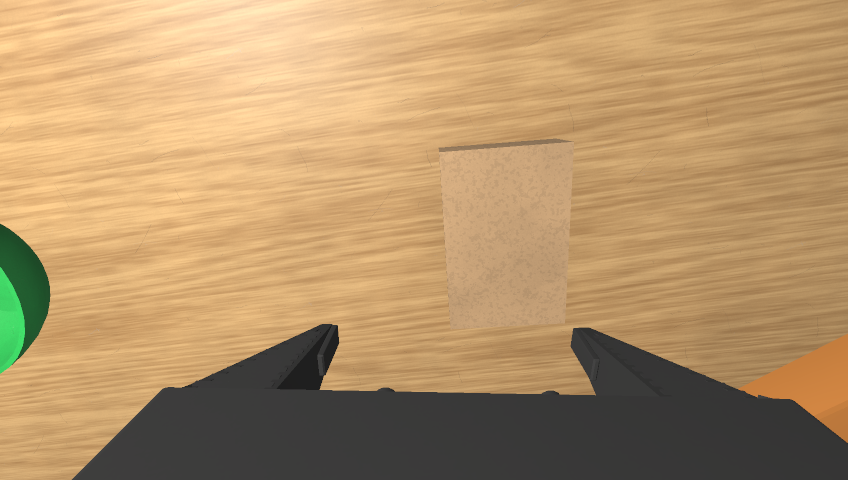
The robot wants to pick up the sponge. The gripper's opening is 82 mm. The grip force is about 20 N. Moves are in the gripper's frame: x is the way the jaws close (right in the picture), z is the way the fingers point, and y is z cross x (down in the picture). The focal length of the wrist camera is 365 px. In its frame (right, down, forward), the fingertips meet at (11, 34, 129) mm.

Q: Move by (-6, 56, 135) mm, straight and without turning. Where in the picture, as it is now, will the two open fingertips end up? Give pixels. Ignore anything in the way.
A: (381, 297) and (490, 299)

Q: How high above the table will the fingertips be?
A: -27 mm

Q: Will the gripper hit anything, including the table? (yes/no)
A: yes

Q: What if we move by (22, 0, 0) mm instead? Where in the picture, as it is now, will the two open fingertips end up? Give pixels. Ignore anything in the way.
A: (401, 334) and (636, 337)

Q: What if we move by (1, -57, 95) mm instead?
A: (376, 147) and (525, 147)

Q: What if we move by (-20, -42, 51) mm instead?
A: (316, 188) and (498, 189)

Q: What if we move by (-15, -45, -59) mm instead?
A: (139, 297) and (642, 303)
